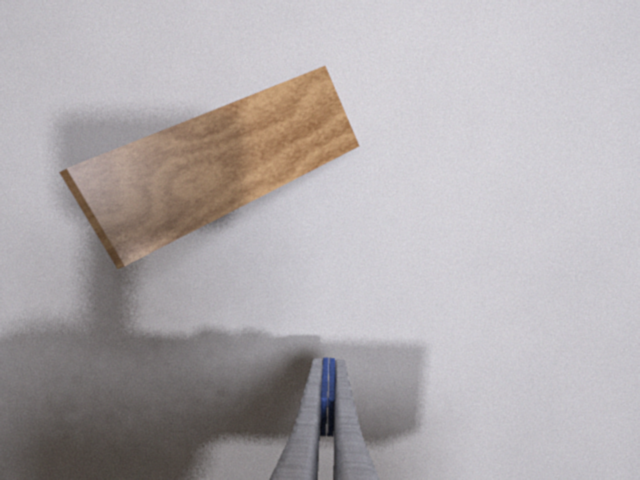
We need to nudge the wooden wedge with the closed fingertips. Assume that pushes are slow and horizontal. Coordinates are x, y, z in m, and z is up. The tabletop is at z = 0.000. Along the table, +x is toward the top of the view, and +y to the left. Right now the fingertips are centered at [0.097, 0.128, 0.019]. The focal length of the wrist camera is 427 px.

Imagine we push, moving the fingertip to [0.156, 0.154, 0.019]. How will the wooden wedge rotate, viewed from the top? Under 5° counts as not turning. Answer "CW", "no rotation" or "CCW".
CCW

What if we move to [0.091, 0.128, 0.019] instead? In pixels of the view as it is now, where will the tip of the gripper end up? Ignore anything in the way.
[328, 390]

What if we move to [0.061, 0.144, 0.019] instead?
[277, 471]
